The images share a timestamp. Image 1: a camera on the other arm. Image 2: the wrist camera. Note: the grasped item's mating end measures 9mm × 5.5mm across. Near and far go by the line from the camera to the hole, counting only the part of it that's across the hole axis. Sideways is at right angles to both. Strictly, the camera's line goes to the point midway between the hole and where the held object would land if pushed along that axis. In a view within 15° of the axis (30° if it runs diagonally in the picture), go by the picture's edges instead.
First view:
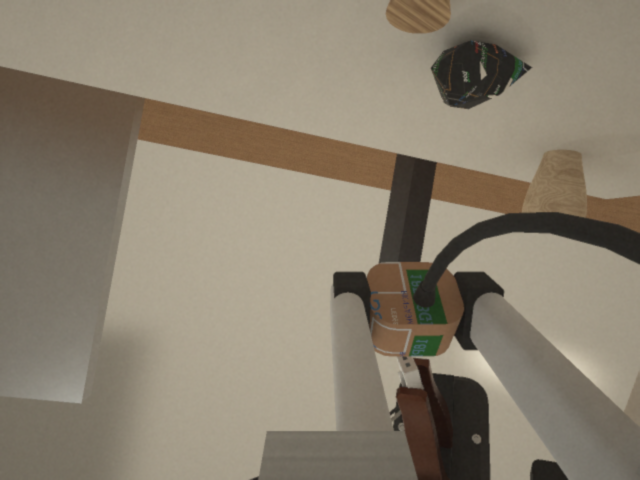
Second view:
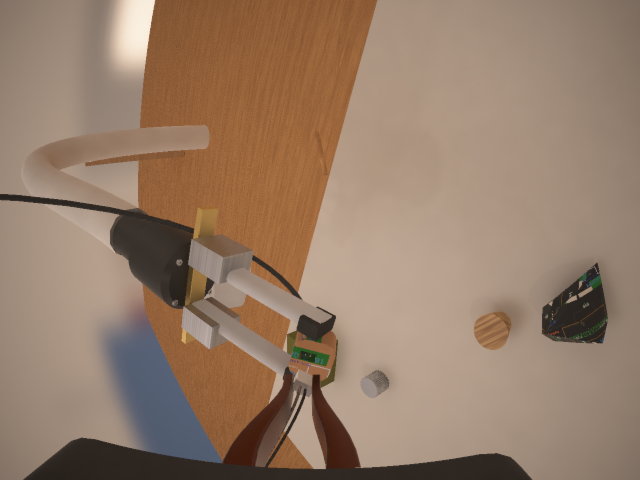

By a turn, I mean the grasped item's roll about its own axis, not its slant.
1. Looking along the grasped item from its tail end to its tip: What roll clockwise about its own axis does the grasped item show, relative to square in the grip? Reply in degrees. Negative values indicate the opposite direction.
28

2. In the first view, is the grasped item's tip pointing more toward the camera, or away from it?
Toward
